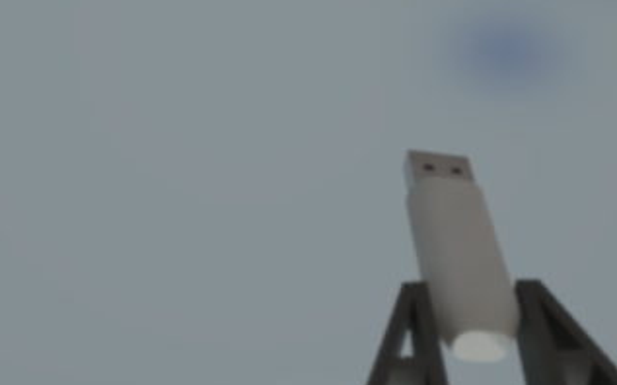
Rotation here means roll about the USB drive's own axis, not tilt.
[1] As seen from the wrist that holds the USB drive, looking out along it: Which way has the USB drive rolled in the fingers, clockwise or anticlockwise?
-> clockwise

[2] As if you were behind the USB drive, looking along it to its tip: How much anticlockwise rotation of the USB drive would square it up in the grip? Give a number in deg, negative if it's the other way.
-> 9

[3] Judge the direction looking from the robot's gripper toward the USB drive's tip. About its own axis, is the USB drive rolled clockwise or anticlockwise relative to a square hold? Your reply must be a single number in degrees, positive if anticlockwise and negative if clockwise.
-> -9
